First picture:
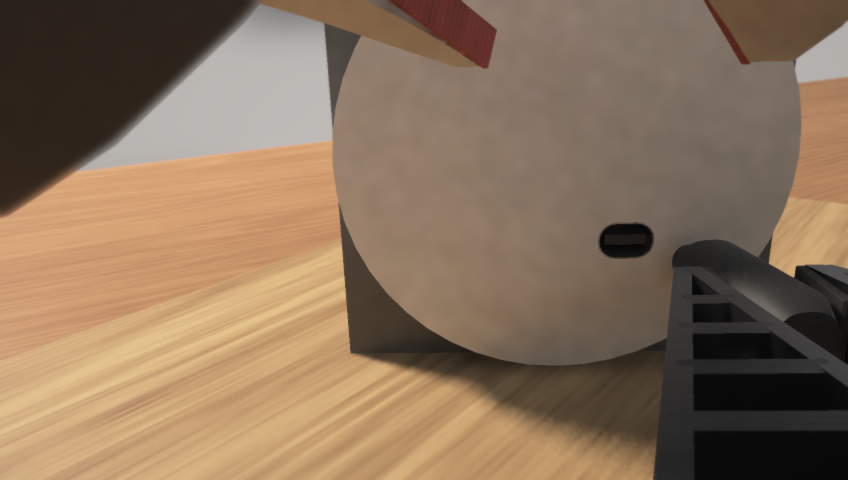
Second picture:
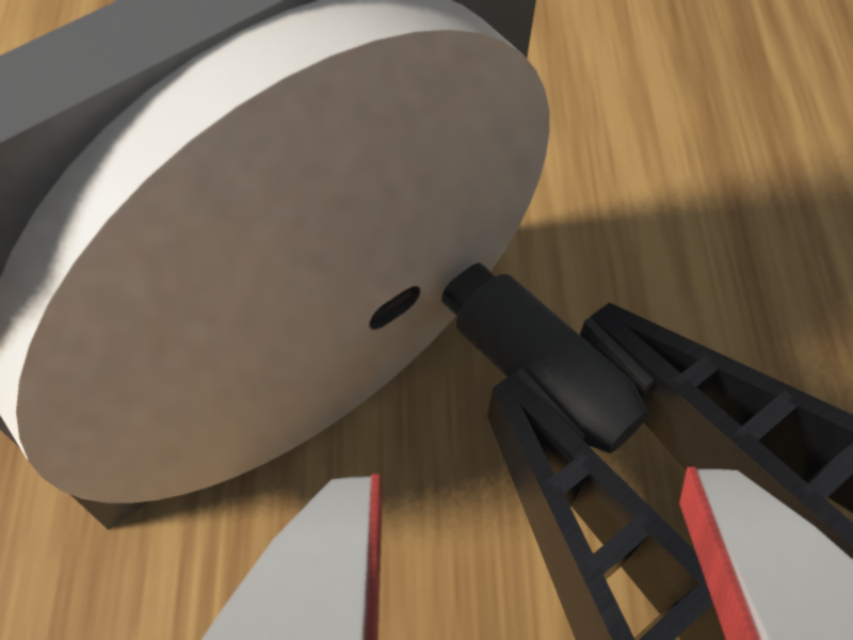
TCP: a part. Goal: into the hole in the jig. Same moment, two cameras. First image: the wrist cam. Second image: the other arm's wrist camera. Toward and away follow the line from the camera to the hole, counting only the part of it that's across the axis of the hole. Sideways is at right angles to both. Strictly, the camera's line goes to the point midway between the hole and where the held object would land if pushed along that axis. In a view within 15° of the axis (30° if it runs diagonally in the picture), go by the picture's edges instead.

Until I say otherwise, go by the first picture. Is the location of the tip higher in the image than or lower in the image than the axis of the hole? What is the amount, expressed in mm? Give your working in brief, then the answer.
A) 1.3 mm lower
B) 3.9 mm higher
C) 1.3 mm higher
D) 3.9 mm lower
Tip at [696, 260], hole at [625, 240]
Gap along the axis ≈ 1.5 mm
Pushed straight in, it lands at [694, 257]
Its miss has a component of 16.0 px toward the bottom of the picture
Scale that way ≈ 4.15 px/mm
Offset = 16.0 / 4.15 = 3.9 mm
=> D

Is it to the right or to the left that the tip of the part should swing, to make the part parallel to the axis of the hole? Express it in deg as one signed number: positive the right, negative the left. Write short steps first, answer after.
Tip at [696, 260]
30 mm back along its center line: [762, 305]
If it were straight, that would be at [752, 315]
The difference has a component of 8.5 px to the right
At about 5.57 px/mm, that's 8.5 / 5.57 = 1.5 mm
Its tail end leans asin(1.5 / 30) = 3° that way, so its tip points to the left
=> 3

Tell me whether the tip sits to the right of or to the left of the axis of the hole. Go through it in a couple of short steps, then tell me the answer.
Tip at [696, 260], hole at [625, 240]
Gap along the axis ≈ 1.5 mm
Pushed straight in, it lands at [694, 257]
Its miss has a component of 70.6 px to the right
Scale that way ≈ 4.43 px/mm
Offset = 70.6 / 4.43 = 15.9 mm
=> Right

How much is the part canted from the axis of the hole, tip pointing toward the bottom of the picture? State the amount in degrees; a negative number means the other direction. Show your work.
Tip at [696, 260]
30 mm back along its center line: [762, 305]
If it were straight, that would be at [752, 315]
The difference has a component of 9.9 px toward the top of the picture
At about 5.05 px/mm, that's 9.9 / 5.05 = 2.0 mm
Its tail end leans asin(2.0 / 30) = 4° that way, so its tip points toward the bottom of the picture
=> 4
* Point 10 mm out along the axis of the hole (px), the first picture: [637, 255]
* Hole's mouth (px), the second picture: [395, 307]
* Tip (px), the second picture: [461, 282]
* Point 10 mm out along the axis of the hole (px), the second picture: [427, 344]
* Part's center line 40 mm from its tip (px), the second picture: [609, 415]
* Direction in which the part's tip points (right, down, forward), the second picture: [-0.66, -0.63, 0.41]
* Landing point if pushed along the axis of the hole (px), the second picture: [457, 277]
